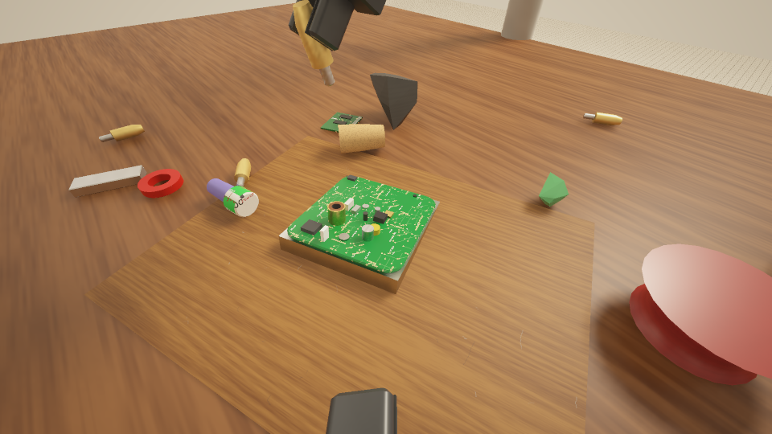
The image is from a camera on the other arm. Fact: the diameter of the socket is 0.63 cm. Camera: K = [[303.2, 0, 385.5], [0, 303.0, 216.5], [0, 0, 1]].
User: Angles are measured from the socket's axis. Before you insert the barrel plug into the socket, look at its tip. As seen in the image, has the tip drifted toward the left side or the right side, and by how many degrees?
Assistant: The right side, 17 degrees
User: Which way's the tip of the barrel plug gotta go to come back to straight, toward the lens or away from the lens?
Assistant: Toward
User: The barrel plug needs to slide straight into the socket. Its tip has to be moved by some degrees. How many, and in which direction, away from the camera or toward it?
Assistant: 13 degrees, toward the camera.
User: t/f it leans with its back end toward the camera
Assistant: true
